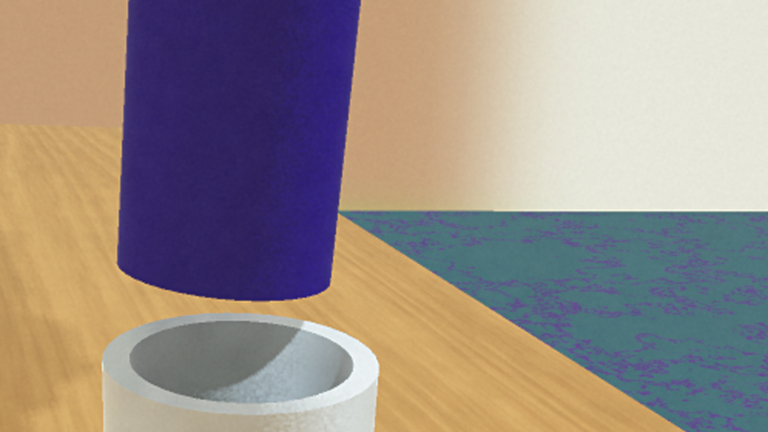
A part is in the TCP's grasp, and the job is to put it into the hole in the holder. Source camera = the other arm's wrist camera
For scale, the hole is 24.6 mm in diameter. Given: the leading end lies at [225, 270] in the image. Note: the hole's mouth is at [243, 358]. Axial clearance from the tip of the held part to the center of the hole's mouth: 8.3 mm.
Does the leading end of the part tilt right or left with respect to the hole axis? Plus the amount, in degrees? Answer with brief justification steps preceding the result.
Leading end at [225, 270]
20 mm back along its center line: [239, 89]
If it were straight, that would be at [229, 90]
The difference has a component of 10.4 px right
At about 9.57 px/mm, that's 10.4 / 9.57 = 1.1 mm
Its back end leans asin(1.1 / 20) = 3° that way, so its leading end points left
Answer: 3° left
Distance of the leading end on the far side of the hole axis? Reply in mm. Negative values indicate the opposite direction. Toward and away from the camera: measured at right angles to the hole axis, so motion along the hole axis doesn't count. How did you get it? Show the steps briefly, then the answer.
Leading end at [225, 270], hole at [243, 358]
Gap along the axis ≈ 8.3 mm
Pushed straight in, it lands at [224, 338]
Its miss has a component of 19.4 px away from the camera
Scale that way ≈ 3.21 px/mm
Offset = 19.4 / 3.21 = 6.0 mm
Answer: 6.0
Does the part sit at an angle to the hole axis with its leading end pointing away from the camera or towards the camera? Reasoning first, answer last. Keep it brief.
If it were straight, the part would be seen about 72° from end-on
It's seen about 75° from end-on
Its back end leans 75 - 72 = 3° away from the camera, so its leading end points towards the camera
Answer: Towards
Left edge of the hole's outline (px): [129, 355]
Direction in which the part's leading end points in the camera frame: [-0.15, 0.93, 0.35]
